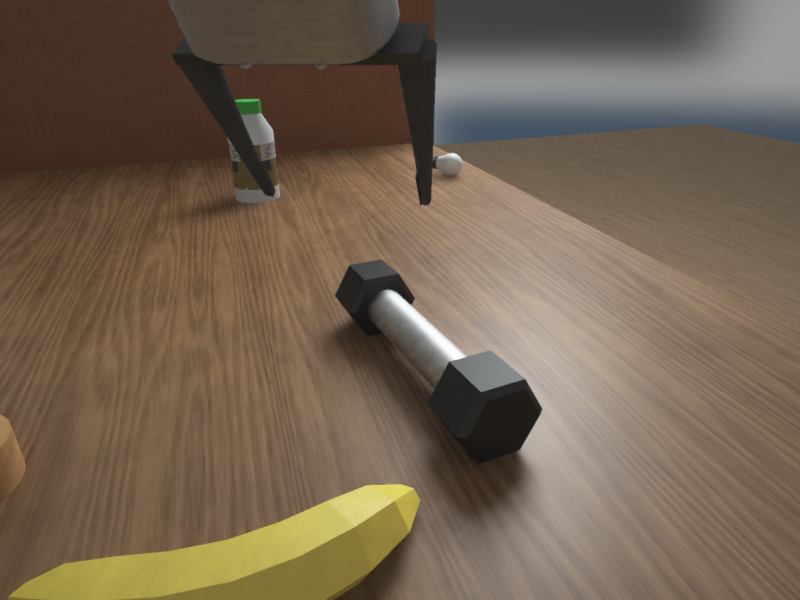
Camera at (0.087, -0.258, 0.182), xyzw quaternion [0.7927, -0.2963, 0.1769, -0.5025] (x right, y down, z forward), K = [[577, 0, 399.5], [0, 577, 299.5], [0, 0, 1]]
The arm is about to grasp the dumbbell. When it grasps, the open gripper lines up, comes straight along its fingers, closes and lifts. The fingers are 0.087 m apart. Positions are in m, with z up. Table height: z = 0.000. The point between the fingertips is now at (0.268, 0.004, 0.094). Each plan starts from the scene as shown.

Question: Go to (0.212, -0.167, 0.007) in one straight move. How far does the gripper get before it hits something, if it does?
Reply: About 0.182 m

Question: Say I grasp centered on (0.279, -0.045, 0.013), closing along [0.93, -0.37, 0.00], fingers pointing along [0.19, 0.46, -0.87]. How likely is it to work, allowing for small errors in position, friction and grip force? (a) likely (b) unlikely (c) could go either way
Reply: a

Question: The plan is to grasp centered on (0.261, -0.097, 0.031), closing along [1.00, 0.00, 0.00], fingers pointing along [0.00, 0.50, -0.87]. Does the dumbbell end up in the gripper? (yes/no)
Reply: no

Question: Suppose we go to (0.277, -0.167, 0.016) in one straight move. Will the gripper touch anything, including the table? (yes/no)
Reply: yes

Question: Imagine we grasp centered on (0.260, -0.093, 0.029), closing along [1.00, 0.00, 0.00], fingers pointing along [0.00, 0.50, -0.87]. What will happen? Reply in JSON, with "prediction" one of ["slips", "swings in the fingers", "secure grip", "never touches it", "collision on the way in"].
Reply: {"prediction": "slips"}

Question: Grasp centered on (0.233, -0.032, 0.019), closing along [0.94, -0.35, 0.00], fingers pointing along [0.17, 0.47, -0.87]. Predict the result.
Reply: A finger hits the dumbbell on the way in.

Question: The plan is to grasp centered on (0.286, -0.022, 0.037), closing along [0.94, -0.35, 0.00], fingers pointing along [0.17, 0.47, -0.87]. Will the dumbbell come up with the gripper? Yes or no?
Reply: No

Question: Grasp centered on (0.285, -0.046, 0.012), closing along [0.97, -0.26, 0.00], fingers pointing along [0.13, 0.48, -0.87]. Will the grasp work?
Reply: Yes.

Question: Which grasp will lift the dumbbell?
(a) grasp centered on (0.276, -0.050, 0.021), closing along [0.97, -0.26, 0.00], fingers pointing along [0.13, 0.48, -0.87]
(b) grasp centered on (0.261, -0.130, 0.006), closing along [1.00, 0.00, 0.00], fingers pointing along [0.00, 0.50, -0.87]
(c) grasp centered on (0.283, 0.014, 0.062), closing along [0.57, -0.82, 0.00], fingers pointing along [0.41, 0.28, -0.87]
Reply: (a)
